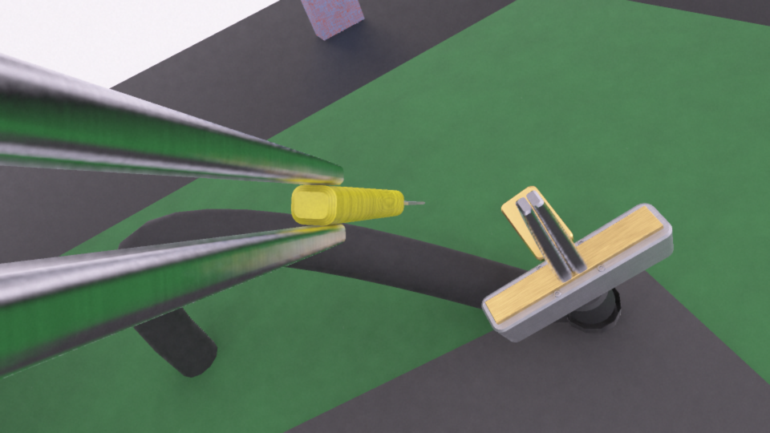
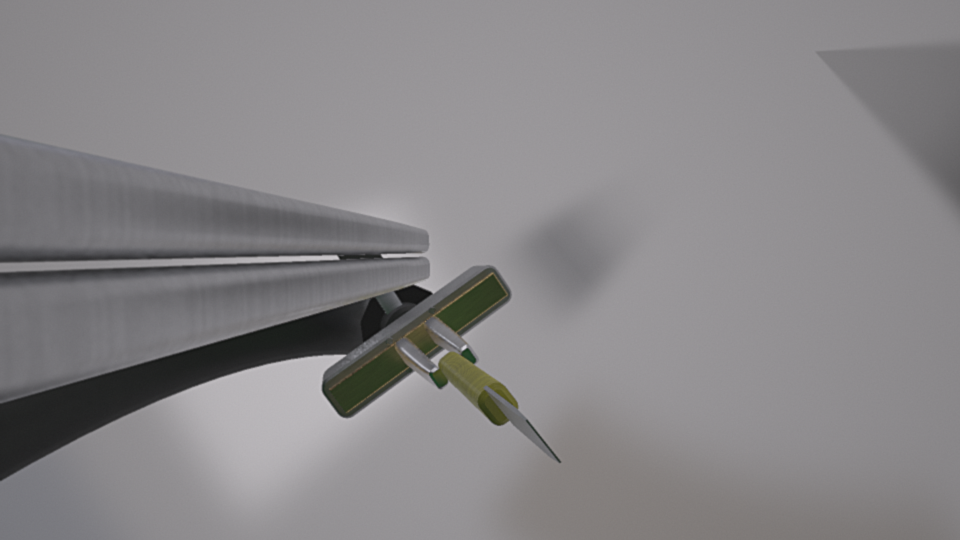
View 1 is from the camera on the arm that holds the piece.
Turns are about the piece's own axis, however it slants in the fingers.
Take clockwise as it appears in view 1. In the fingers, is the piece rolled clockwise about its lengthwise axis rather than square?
Yes

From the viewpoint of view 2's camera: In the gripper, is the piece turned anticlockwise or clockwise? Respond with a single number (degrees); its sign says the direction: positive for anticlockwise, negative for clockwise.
4

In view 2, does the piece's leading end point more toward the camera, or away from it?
Toward

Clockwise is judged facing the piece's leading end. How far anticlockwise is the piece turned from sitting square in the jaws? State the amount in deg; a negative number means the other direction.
4

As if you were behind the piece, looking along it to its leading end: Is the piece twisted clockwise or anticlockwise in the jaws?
Clockwise

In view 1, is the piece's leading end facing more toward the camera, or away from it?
Away
